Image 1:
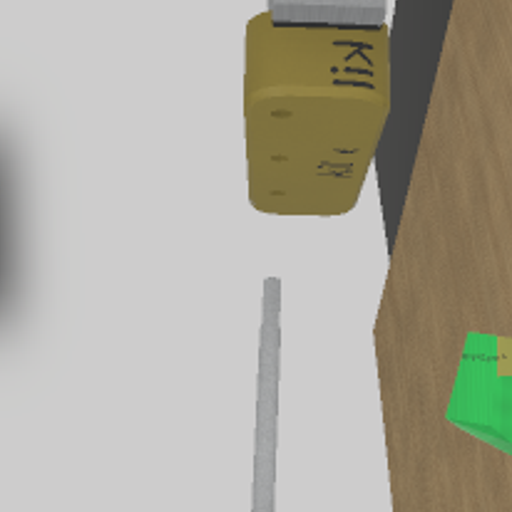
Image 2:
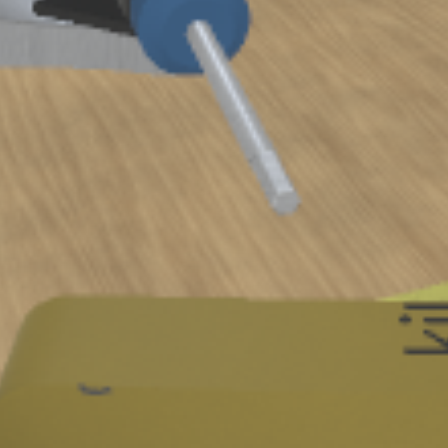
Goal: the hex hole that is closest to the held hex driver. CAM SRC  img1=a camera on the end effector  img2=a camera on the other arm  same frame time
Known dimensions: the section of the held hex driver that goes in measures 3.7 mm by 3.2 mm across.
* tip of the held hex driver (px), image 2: (286, 203)

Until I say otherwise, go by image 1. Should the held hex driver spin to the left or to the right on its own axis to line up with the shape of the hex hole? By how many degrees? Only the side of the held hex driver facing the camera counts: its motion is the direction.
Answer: Hard to tell from this view: probably between 9.0° left and 22.0° right. A closer look or another angle would help.
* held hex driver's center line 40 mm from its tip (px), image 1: (263, 488)
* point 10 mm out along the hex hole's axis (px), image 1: (278, 206)
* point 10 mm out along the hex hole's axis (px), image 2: (328, 288)

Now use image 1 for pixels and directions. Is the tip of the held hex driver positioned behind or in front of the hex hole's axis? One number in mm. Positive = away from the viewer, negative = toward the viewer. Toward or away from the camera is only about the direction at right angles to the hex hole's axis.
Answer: -5.6

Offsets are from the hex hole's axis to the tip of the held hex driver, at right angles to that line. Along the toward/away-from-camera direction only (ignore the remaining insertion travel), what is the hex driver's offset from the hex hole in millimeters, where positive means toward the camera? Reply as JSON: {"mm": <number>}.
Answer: {"mm": 5.6}
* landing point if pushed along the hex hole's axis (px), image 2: (268, 335)
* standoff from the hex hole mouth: 26.2 mm
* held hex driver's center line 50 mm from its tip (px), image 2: (196, 29)
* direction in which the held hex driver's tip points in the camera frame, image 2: [0.31, 0.46, -0.83]

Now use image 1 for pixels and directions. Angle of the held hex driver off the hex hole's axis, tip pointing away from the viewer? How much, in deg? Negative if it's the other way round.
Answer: 19.3

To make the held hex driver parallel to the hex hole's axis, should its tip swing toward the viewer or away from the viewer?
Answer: toward
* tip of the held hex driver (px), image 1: (272, 281)
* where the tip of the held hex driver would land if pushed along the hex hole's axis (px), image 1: (275, 148)
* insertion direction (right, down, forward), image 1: [0.02, -1.00, -0.02]
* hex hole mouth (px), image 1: (279, 158)
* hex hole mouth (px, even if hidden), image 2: (323, 343)

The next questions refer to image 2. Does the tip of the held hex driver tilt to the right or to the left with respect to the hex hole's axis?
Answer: right
